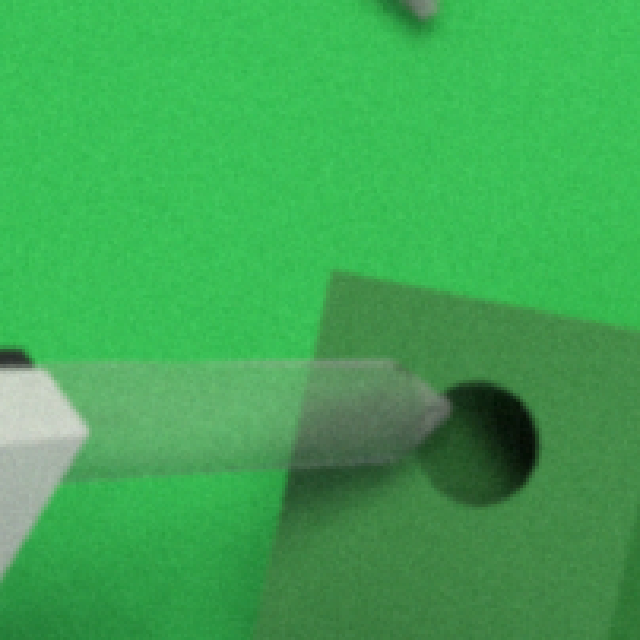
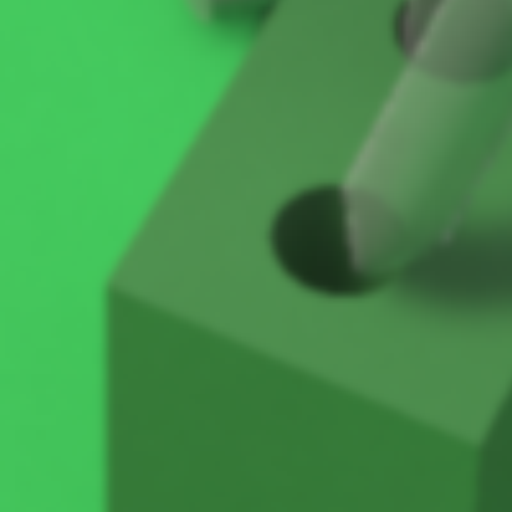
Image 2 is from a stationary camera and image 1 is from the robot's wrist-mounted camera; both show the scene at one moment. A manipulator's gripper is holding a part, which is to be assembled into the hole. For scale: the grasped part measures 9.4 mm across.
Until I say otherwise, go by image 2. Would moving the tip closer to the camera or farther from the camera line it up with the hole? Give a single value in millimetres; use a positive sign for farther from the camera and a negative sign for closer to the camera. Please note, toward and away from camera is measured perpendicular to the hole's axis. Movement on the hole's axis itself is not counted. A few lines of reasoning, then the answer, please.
Image 2: tip at [367, 264], hole at [339, 240]
Image 1: tip at [439, 408], hole at [476, 443]
Let g be the gap along the axis, d the offset away from image 2's camera, and s the offset to the right in image 2
s ≈ 2.4 mm
In image 2 it looks -1.8 mm out along the axis: 0.62 g + 0.79 d = -1.8
In image 1 it looks -3.3 mm across the axis (down is positive): 0.99 d + 0.14 s = -3.3
Solving: g = 1.8 mm, d = -3.7 mm
Answer: 3.7
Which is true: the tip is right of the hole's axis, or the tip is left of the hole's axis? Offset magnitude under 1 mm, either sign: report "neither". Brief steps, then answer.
Tip at [367, 264], hole at [339, 240]
Gap along the axis ≈ 1.8 mm
Pushed straight in, it lands at [366, 278]
Its miss has a component of 28.5 px right
Scale that way ≈ 11.94 px/mm
Offset = 28.5 / 11.94 = 2.4 mm
Answer: right
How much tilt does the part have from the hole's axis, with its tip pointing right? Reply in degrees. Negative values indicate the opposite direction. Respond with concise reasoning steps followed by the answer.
Tip at [367, 264]
30 mm back along its center line: [486, 48]
If it were straight, that would be at [379, 28]
The difference has a component of 108.6 px right
At about 12.67 px/mm, that's 108.6 / 12.67 = 8.6 mm
Its tail end leans asin(8.6 / 30) = 17° that way, so its tip points left
Answer: -17
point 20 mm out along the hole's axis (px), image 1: [395, 443]
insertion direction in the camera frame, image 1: [0.58, 0.05, 0.81]
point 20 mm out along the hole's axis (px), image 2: [346, 86]
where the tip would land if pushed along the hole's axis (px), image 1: [446, 409]
